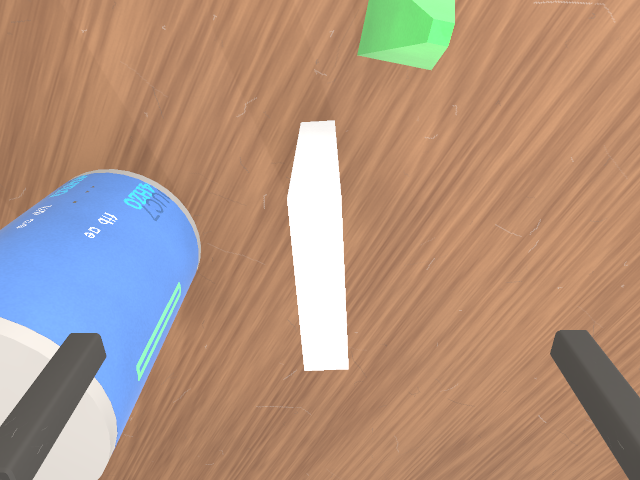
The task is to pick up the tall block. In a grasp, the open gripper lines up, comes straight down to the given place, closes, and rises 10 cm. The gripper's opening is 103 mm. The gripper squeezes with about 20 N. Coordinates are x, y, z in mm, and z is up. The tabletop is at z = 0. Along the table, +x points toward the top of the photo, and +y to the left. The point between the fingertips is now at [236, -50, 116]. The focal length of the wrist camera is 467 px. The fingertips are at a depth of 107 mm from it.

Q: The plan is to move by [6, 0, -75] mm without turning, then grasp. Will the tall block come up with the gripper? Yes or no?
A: Yes

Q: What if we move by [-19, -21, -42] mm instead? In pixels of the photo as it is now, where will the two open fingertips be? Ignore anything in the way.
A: [234, 304] and [548, 302]

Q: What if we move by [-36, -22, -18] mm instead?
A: [229, 397] and [572, 395]

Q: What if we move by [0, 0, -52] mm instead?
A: [170, 240] and [483, 237]

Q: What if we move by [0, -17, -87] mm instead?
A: [237, 199] and [498, 197]

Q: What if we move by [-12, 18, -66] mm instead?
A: [137, 251] and [416, 249]

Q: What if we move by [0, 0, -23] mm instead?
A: [138, 289] and [513, 286]

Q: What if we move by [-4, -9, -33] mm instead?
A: [184, 281] and [532, 278]

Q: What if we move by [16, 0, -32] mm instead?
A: [140, 221] and [514, 218]
